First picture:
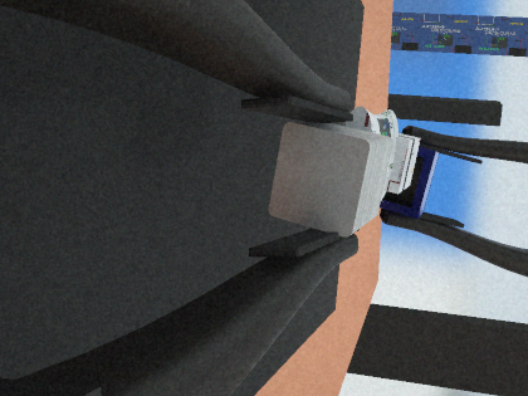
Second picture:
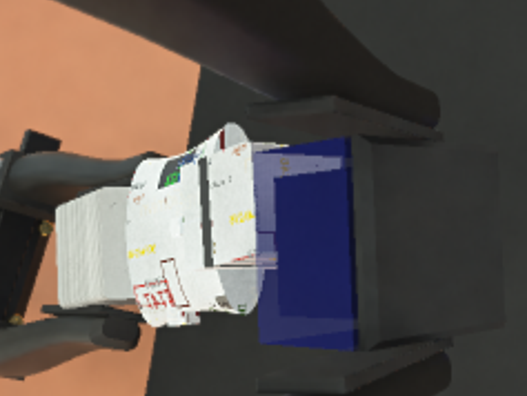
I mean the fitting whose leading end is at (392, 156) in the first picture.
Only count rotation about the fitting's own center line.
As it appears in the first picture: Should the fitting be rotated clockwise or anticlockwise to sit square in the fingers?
anticlockwise
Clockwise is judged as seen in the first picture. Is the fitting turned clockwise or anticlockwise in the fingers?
clockwise
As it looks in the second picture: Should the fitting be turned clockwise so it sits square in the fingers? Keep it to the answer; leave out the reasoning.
yes
